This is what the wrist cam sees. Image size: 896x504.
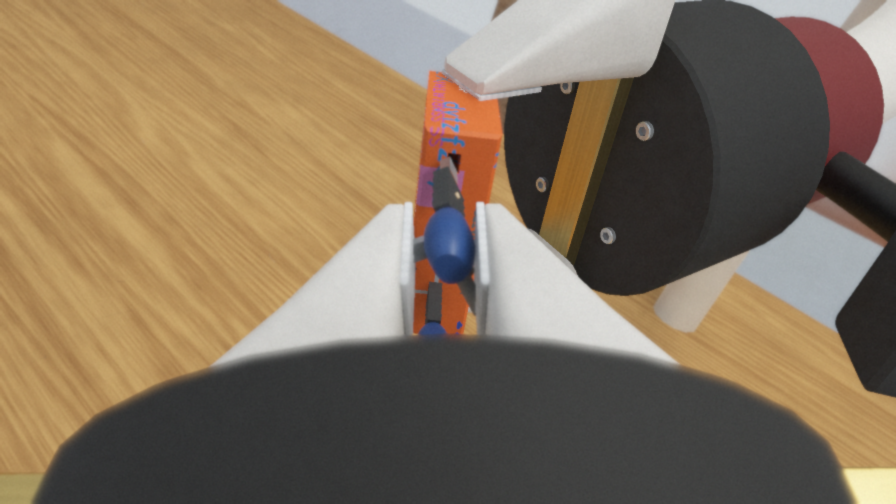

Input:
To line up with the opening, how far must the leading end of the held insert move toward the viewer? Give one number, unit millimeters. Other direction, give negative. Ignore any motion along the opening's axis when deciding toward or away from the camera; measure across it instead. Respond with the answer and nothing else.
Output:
0.4
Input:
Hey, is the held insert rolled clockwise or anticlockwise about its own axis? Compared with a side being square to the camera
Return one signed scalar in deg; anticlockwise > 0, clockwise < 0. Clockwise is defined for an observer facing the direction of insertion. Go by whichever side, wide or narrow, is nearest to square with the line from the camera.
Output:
22
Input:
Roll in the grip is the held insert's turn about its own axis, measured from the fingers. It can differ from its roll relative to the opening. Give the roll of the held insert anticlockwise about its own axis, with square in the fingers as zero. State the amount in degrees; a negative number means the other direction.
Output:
23
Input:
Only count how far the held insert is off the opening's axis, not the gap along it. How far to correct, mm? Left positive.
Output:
-1.0 mm
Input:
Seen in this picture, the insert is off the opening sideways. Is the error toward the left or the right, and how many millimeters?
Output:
Toward the left, 1.0 mm
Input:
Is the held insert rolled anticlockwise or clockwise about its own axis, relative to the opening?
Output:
anticlockwise
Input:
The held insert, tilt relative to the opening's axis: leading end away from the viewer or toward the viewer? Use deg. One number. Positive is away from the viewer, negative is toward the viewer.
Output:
1
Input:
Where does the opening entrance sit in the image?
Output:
(453, 163)
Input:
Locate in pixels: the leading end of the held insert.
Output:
(448, 165)
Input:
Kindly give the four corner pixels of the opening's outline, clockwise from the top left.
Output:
(448, 153), (461, 154), (458, 173), (445, 171)
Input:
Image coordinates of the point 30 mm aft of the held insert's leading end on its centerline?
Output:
(449, 253)
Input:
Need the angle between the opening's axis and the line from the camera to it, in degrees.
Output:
29°
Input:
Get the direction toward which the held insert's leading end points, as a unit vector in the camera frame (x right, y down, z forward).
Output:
[-0.01, -0.59, 0.80]
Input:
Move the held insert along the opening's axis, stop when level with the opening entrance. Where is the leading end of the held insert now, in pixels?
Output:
(448, 165)
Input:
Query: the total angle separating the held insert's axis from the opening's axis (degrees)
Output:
1°
